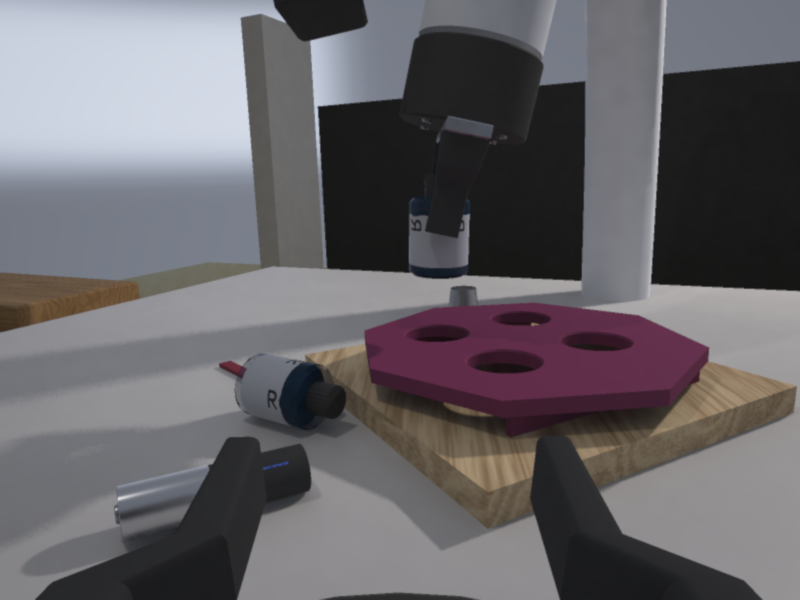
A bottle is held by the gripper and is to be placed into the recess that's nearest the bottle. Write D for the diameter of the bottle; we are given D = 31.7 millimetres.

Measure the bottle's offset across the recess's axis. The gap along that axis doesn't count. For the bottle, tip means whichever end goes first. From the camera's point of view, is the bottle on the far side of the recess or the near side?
The near side
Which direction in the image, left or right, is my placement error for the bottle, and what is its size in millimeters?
Right, 1 mm
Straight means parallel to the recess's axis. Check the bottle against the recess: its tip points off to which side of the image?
Left
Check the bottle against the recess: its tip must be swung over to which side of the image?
Right
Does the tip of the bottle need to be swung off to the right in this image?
Yes.
